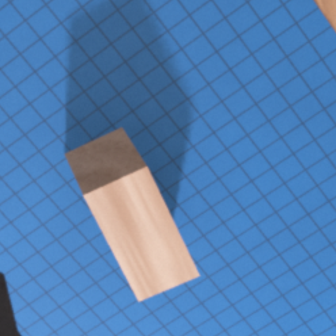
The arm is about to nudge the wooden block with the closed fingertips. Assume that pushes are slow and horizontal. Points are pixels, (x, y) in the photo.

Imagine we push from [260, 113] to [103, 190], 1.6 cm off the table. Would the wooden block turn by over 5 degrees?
Yes.
